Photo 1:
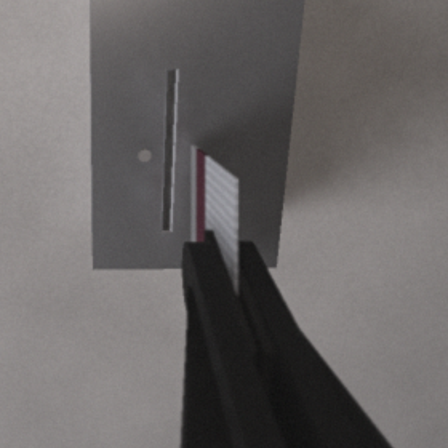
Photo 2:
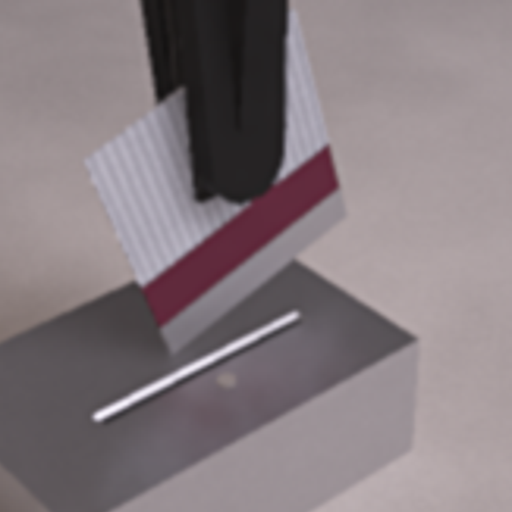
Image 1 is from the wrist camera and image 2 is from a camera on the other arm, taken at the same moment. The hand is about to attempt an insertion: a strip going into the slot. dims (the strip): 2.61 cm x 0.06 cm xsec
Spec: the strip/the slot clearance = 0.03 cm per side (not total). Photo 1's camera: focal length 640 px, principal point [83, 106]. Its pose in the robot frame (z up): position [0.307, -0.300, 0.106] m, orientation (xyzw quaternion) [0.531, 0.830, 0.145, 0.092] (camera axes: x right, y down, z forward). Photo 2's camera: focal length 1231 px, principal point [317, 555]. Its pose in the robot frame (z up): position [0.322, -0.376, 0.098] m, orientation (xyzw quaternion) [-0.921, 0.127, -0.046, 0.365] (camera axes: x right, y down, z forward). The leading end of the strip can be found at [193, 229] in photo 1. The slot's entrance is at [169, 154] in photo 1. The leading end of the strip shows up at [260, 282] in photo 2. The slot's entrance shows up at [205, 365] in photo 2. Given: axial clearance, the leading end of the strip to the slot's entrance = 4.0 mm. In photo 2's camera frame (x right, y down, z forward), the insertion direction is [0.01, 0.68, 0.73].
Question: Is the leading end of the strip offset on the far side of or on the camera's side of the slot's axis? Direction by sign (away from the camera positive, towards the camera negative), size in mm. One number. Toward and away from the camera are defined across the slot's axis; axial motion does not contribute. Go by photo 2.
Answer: 9.2
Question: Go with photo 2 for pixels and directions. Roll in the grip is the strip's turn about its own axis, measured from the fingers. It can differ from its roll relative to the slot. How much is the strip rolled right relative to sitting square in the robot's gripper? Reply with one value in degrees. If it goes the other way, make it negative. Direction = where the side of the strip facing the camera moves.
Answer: 0
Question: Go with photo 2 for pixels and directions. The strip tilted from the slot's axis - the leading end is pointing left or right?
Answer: right
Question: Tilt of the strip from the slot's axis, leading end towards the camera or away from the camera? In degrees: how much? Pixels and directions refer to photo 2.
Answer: away, 8°
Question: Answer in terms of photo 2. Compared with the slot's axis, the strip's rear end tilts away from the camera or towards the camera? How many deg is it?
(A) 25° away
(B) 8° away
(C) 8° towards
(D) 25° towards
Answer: C
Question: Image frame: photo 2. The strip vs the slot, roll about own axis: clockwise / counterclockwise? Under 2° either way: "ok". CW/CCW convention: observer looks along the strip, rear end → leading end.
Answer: ok
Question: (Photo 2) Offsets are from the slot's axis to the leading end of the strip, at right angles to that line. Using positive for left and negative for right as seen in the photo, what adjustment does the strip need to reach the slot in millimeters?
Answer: +6.6 mm
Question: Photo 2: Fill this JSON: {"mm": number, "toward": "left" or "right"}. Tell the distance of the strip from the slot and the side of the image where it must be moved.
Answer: {"mm": 6.6, "toward": "left"}
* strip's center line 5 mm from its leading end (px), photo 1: [199, 239]
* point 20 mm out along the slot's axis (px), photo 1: [189, 221]
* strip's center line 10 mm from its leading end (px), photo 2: [236, 212]
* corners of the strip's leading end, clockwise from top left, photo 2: [173, 349], [340, 216], [344, 218], [176, 351]
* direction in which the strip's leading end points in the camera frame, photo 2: [0.21, 0.55, 0.81]
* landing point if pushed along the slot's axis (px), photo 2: [262, 312]
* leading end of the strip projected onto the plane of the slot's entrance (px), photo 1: [189, 216]
